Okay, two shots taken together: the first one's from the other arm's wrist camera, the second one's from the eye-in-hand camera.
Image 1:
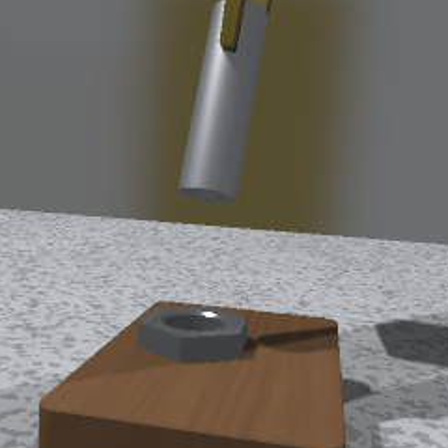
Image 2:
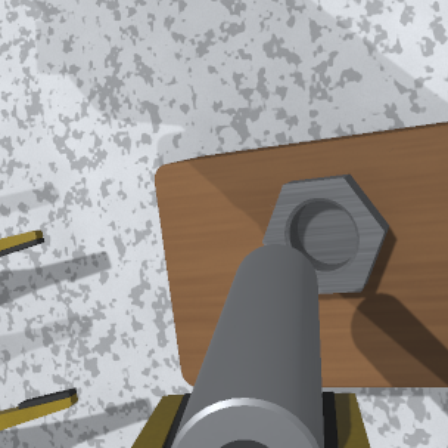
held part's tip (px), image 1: x=206, y=195
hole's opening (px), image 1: x=194, y=320
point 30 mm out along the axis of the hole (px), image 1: x=198, y=241
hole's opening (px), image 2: x=321, y=237
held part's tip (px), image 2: x=276, y=285
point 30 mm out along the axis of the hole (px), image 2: x=292, y=261
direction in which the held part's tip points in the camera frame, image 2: [0.03, -0.03, 1.00]
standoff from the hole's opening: 47.3 mm
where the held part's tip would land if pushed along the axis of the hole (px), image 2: x=325, y=242
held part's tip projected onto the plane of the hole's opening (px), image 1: x=200, y=319

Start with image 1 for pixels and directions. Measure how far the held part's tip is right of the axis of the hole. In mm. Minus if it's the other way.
2.0

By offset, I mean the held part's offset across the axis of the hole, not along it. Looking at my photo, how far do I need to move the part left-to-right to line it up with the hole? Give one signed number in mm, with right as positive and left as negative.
-2.0 mm

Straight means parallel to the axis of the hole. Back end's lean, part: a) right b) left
a

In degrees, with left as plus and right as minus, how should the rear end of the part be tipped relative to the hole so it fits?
+7°

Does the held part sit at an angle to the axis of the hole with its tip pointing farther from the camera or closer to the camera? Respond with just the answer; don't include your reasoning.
closer

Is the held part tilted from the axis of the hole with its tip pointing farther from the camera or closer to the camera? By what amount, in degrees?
closer, 16 degrees

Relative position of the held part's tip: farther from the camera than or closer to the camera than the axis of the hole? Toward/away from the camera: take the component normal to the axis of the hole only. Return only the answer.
farther
